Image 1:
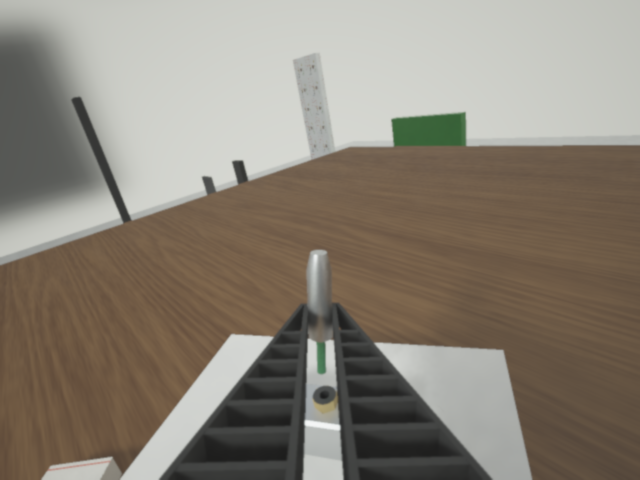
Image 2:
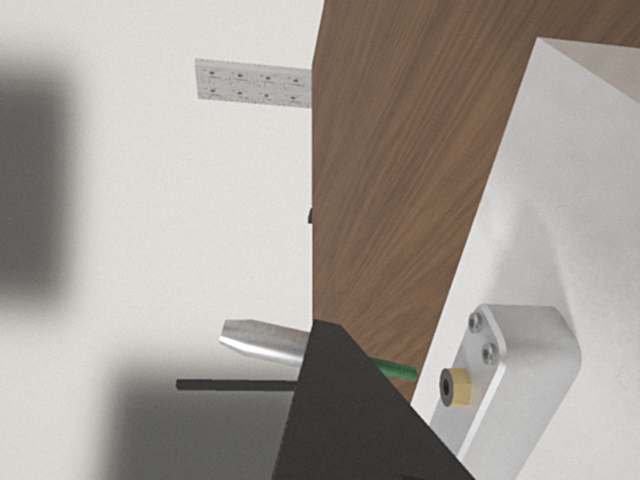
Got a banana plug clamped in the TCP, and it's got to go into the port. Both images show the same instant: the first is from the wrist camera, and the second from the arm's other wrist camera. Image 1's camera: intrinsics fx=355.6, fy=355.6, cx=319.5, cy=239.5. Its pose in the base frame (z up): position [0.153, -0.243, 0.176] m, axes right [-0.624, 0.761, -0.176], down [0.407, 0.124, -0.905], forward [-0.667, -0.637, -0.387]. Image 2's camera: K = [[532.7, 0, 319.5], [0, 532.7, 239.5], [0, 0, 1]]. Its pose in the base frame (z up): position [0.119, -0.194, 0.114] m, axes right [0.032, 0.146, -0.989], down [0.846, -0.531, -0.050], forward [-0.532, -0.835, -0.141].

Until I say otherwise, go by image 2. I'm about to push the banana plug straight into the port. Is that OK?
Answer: No. Tilt the banana plug's back end 11° down in the image, pivoting on its leading end. Shift the banana plug 3.3 mm down in the image and 4.9 mm towards the camera. Then push it straight in.
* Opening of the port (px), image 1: (324, 394)
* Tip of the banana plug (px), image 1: (321, 372)
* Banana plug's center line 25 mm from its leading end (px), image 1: (320, 320)
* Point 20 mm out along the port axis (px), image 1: (315, 358)
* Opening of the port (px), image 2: (446, 387)
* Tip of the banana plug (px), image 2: (416, 374)
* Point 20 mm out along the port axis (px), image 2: (373, 386)
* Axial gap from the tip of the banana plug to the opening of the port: 6.6 mm
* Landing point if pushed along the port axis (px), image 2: (439, 374)
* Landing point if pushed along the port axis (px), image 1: (324, 384)
